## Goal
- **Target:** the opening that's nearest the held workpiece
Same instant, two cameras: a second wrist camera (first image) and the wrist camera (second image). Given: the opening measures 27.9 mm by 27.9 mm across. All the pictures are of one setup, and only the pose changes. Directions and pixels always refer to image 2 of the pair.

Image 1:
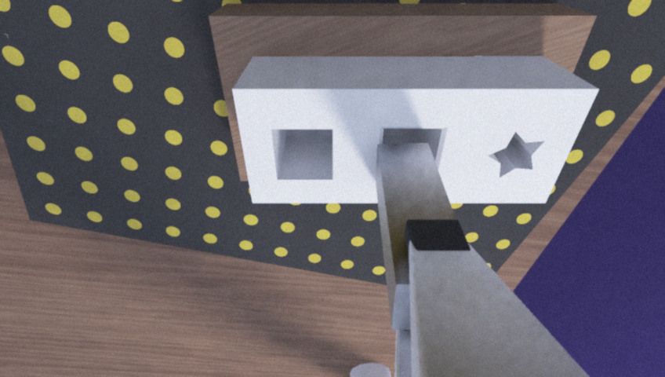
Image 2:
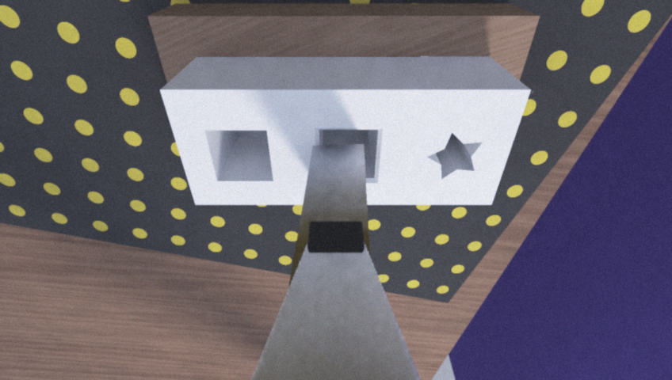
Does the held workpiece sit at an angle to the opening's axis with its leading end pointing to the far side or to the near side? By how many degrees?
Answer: Near side, 1 degree

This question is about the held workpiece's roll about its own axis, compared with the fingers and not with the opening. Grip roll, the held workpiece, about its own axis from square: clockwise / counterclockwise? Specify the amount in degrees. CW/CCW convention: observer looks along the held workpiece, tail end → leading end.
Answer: Counterclockwise, 3 degrees

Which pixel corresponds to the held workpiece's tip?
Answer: (339, 165)

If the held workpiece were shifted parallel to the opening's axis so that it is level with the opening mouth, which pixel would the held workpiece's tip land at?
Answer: (339, 163)

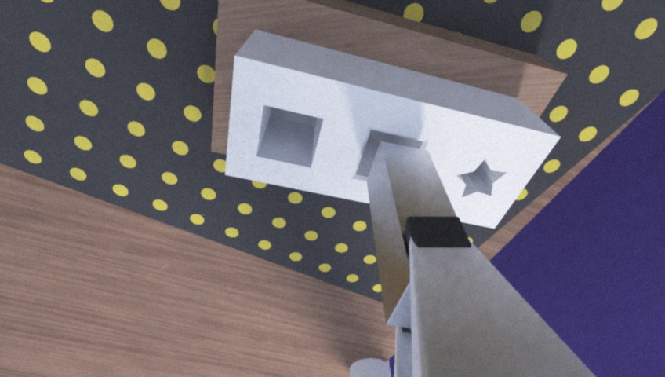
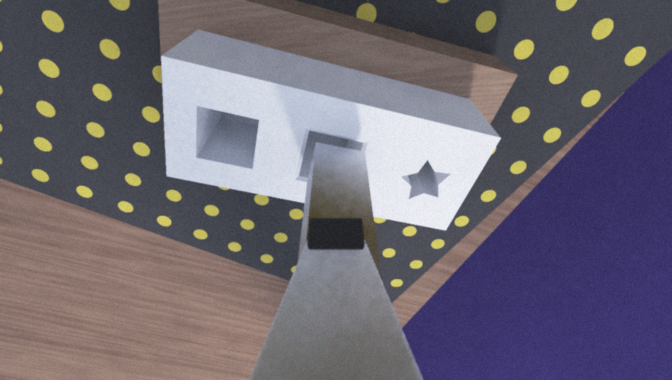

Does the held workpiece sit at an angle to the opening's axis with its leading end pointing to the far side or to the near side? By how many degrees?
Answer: 0 degrees

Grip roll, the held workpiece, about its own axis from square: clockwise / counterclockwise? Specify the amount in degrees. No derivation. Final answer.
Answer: Clockwise, 13 degrees

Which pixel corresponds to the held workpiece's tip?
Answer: (335, 167)

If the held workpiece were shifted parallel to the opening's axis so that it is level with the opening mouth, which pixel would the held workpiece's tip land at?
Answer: (335, 158)
